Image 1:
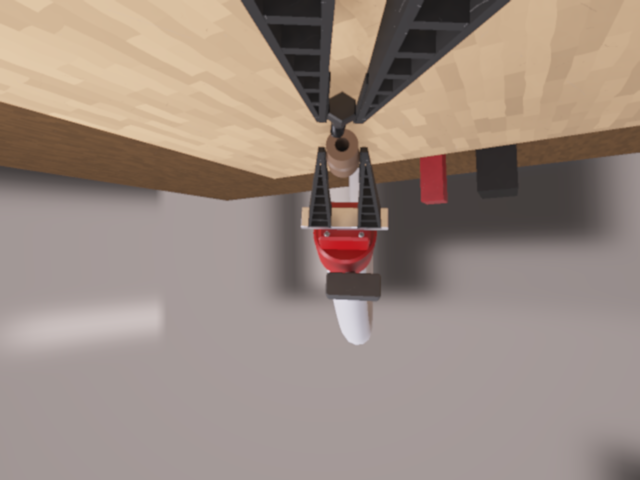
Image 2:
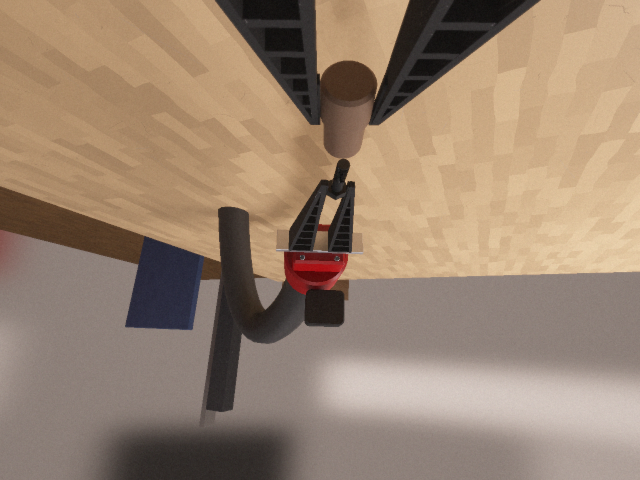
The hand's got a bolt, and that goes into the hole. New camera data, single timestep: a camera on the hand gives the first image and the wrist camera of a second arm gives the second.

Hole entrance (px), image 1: (342, 144)
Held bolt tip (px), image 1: (337, 131)
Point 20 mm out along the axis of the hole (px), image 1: (341, 133)
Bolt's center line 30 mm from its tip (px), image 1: (341, 111)
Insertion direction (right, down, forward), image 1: [0.07, 0.04, 1.00]
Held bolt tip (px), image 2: (343, 164)
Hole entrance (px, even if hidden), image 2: (342, 141)
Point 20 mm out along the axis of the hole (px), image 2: (340, 161)
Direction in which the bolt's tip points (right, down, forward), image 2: [0.11, -0.33, -0.94]
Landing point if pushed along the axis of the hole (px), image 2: (346, 141)
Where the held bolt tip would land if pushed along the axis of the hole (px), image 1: (338, 144)
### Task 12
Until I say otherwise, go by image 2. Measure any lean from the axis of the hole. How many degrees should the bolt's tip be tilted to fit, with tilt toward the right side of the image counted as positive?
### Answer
-5°
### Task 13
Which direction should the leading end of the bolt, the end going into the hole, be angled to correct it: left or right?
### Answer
left
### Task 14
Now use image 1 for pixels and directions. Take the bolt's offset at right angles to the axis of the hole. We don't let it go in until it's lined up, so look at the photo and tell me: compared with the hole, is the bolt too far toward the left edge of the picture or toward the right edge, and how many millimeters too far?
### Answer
Toward the left edge, 2.1 mm
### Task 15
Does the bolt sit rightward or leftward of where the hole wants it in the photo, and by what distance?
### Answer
Leftward, 2.1 mm
